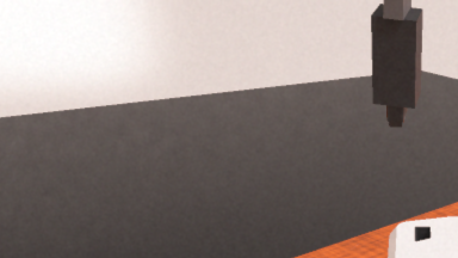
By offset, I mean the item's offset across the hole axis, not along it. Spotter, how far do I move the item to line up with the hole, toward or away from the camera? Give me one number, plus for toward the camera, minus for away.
+9.4 mm
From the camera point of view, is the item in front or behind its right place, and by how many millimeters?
Behind, 9.4 mm
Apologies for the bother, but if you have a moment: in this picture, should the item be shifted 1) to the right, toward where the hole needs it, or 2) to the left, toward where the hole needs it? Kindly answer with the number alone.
1
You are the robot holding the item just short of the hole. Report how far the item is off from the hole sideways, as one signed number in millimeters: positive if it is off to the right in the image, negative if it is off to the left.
-1.8 mm
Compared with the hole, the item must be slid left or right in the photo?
Right
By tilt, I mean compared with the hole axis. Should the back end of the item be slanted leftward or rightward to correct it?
It should be slanted leftward.
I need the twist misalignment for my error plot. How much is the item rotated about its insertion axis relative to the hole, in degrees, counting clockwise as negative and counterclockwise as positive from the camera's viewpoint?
-8°
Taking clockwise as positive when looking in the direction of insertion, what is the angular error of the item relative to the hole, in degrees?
8°
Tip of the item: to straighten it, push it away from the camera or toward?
Toward
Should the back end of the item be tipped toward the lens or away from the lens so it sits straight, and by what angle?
Away from the lens, 8°
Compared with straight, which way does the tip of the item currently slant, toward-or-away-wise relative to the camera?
Away from the camera
